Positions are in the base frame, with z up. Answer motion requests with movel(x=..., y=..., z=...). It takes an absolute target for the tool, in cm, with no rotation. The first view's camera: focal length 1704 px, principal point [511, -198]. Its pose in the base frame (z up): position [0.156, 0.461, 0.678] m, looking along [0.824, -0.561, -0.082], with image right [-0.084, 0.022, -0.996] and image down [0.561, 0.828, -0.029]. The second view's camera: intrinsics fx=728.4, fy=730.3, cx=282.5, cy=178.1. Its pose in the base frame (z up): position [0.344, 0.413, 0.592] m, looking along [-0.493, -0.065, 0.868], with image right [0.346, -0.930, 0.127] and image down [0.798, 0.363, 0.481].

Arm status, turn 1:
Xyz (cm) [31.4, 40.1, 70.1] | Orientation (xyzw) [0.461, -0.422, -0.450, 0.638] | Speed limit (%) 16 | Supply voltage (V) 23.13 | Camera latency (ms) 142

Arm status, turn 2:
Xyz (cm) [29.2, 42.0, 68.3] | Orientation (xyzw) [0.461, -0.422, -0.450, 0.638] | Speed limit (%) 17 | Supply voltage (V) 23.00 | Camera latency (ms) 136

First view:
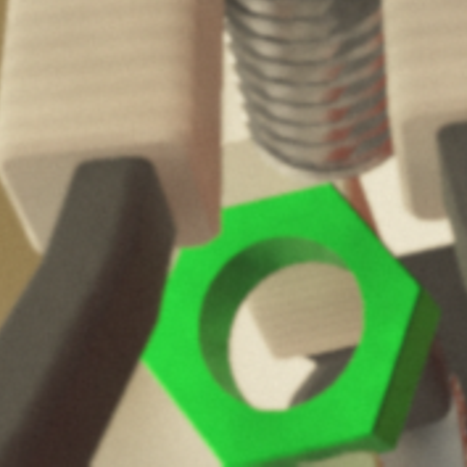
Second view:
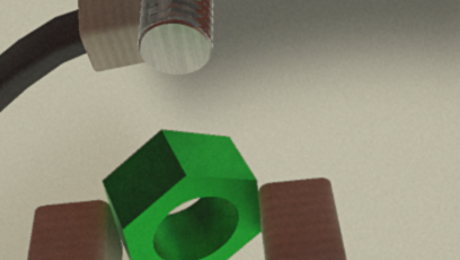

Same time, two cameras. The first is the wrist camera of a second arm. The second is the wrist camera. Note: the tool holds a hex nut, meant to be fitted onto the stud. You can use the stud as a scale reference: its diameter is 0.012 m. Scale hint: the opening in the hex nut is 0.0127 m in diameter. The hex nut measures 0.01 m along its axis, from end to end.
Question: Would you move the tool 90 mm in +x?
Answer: movel(x=38.2, y=42.0, z=68.3)
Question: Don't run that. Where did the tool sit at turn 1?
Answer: [31.4, 40.1, 70.1]
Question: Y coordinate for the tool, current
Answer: 42.0
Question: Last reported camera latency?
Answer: 136 ms
